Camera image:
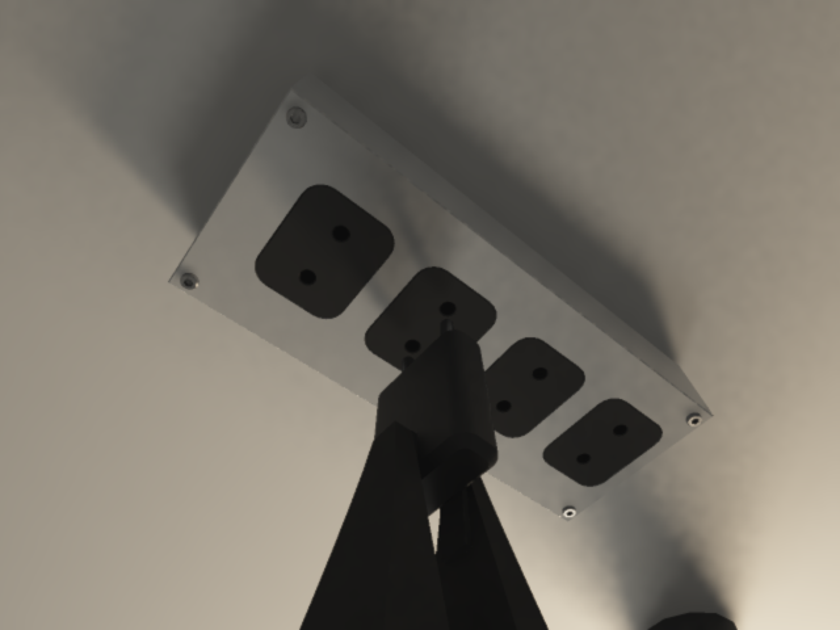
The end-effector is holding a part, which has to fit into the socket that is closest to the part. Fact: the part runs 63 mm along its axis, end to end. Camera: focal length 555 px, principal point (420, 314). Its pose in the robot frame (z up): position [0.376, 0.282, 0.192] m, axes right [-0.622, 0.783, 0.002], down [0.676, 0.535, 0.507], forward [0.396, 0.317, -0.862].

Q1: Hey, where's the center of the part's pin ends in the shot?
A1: (427, 342)
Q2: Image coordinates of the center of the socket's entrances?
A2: (429, 328)
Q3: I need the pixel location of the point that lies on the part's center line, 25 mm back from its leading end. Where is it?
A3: (428, 390)
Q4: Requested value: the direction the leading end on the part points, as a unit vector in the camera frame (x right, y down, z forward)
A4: [0.00, -0.51, 0.86]
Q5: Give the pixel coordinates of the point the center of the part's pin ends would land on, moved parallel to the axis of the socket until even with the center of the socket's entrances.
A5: (426, 329)
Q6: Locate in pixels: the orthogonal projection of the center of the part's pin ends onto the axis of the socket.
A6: (430, 341)
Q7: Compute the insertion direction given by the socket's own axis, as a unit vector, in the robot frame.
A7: [0.00, 0.00, -1.00]
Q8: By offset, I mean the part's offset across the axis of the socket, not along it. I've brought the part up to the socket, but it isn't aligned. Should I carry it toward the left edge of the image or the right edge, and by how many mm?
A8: The right edge, 1 mm
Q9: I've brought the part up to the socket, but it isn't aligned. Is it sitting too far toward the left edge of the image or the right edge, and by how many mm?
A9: The left edge, 1 mm
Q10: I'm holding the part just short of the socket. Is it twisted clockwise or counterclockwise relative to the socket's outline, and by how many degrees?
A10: Clockwise, 2 degrees.
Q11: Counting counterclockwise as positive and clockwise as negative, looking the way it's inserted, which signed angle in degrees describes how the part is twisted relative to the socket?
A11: -2°
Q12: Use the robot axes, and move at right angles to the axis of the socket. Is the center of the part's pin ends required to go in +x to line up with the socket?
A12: no
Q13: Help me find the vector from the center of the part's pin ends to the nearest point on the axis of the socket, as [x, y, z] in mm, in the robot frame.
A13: [-0.9, 0.5, 0.0]
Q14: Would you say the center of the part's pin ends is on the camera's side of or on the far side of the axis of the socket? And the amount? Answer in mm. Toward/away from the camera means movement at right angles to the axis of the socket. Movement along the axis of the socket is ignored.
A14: 0 mm
